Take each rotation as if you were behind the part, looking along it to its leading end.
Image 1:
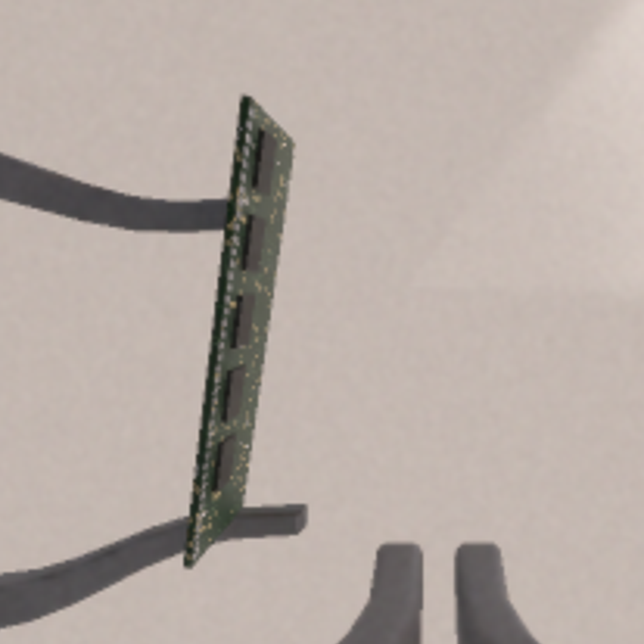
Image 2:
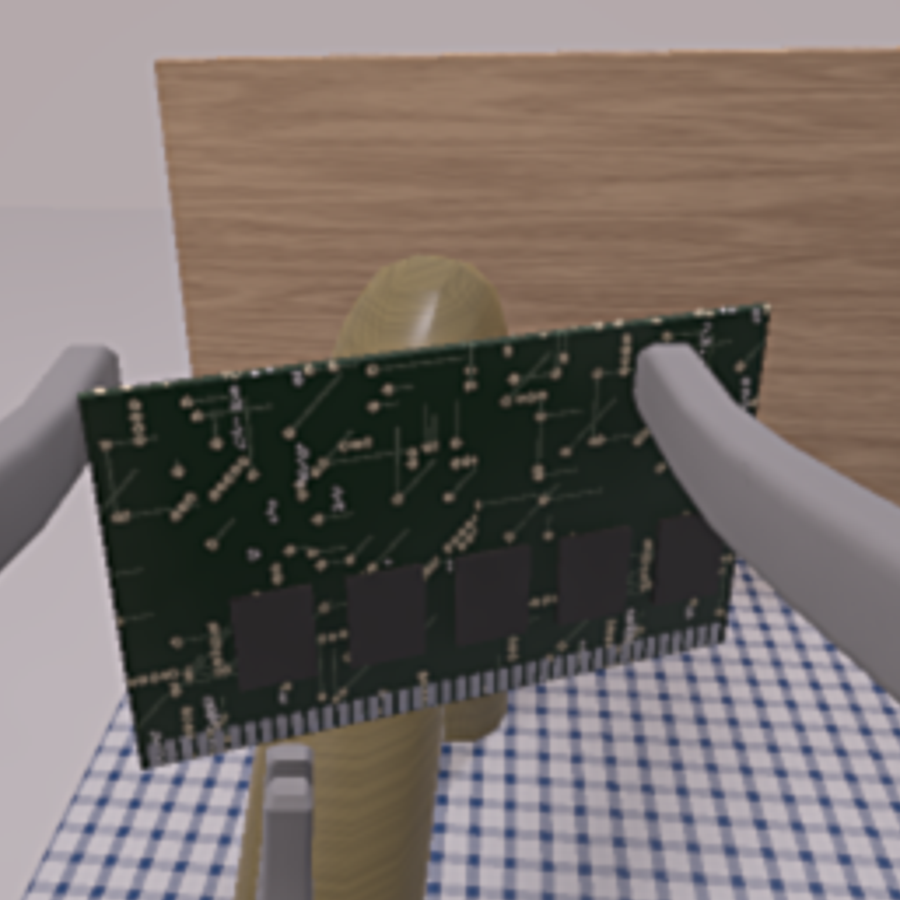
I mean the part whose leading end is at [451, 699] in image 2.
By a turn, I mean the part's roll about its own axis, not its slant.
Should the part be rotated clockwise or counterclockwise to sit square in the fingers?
clockwise
